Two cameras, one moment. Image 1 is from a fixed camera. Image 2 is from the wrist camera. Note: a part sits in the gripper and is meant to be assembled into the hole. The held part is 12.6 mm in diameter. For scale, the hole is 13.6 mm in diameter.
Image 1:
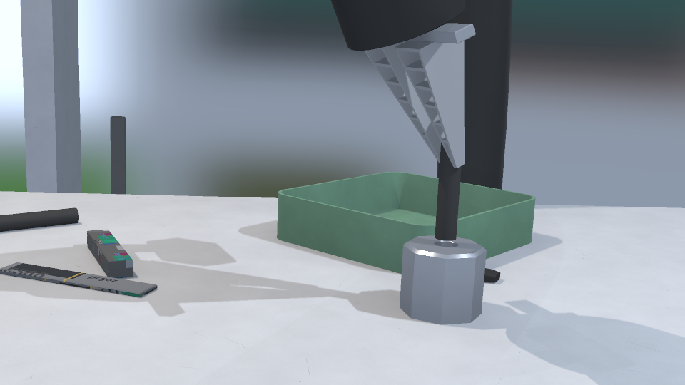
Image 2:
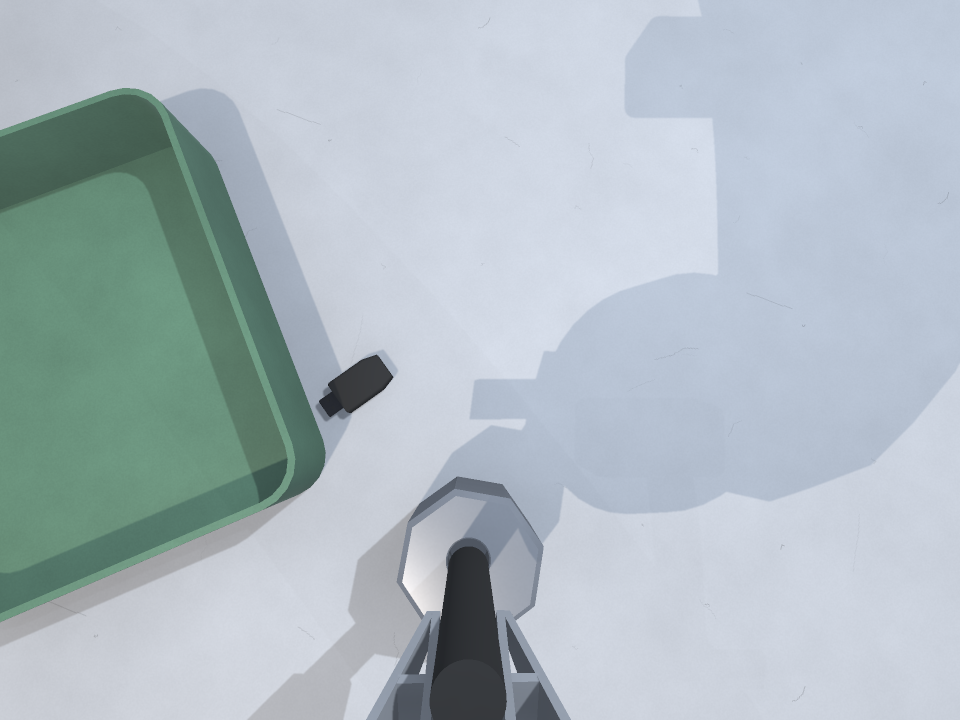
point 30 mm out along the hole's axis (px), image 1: [449, 194]
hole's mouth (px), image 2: [468, 560]
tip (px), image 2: [468, 567]
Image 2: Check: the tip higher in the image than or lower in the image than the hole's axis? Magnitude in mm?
0.9 mm lower
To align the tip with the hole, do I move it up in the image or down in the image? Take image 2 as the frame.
up
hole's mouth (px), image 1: [446, 243]
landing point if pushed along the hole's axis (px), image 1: [445, 244]
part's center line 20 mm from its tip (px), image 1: [447, 204]
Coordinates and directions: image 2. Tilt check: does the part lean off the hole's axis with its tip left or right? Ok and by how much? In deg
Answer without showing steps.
0°
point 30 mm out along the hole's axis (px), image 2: [468, 592]
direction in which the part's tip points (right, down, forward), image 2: [-0.02, 0.12, 0.99]
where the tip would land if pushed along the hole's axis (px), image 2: [468, 563]
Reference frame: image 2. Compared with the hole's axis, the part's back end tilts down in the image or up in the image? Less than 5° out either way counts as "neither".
neither
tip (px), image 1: [445, 238]
